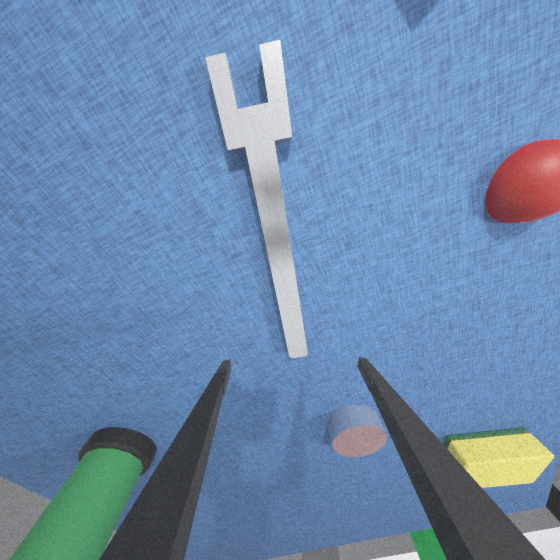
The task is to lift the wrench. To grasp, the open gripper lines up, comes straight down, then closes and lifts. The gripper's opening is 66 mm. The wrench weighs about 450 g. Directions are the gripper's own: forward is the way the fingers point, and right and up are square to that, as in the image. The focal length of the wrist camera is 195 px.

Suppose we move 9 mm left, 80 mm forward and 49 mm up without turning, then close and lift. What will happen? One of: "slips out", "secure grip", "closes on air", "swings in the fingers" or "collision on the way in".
secure grip

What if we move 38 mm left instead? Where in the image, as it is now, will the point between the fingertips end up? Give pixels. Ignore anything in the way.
[220, 363]

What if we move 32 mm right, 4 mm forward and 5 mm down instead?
[351, 361]

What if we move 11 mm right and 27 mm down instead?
[312, 397]

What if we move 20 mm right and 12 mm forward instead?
[327, 344]
